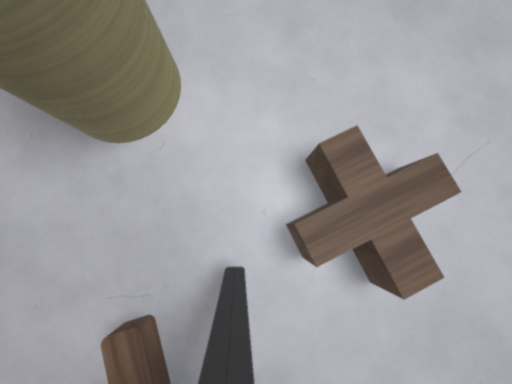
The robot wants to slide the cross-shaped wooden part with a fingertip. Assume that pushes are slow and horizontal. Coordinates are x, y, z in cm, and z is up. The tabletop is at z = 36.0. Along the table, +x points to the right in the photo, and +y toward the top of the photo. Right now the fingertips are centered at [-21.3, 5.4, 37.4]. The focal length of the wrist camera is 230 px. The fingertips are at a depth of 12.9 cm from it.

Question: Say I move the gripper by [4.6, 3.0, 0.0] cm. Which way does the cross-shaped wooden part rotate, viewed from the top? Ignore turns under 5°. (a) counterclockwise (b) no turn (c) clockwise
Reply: c
